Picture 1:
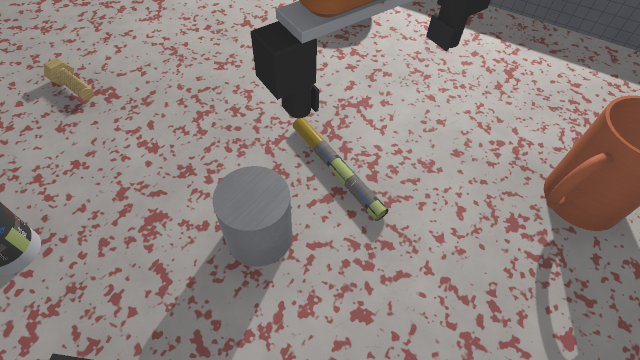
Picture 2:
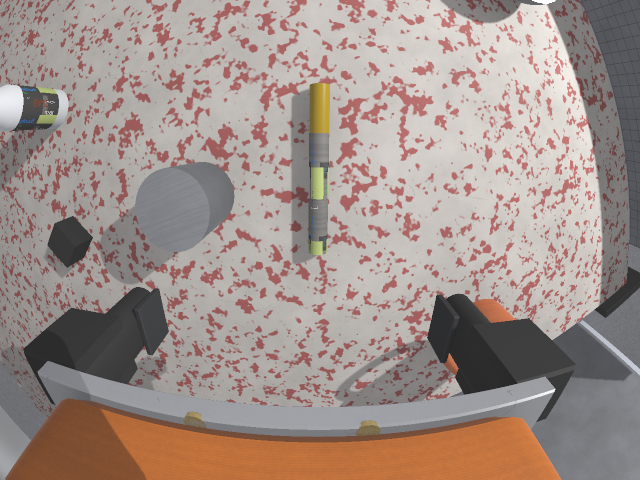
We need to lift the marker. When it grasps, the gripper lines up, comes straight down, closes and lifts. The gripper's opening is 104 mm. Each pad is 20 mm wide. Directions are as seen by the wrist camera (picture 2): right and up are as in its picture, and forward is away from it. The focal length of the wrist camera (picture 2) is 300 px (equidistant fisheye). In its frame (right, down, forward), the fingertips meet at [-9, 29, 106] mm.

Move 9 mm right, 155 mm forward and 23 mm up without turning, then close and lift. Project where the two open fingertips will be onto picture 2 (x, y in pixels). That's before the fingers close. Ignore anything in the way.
[260, 245] and [378, 247]

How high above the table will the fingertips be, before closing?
5 mm

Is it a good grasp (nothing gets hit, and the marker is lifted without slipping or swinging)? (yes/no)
yes
